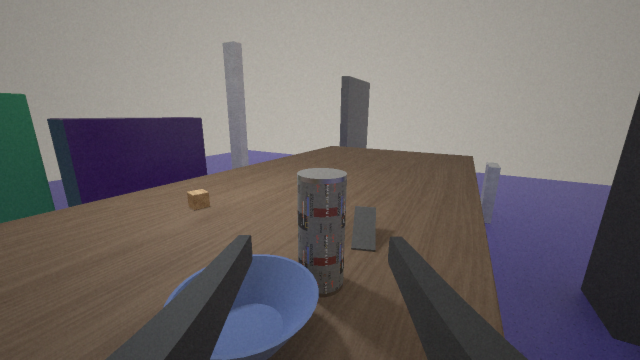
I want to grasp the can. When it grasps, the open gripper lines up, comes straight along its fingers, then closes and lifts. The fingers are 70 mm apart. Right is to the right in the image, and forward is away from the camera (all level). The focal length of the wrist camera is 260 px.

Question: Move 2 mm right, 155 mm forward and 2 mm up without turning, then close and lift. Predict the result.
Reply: It's held firmly, and lifts cleanly.
